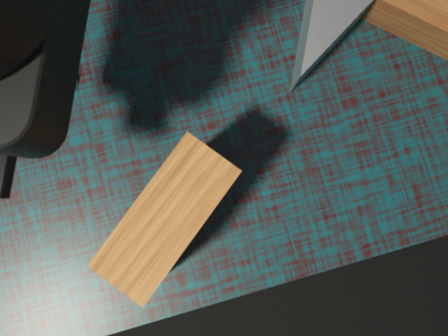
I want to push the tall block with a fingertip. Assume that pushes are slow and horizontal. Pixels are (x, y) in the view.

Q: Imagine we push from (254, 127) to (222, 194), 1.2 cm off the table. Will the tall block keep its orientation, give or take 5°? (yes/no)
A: no
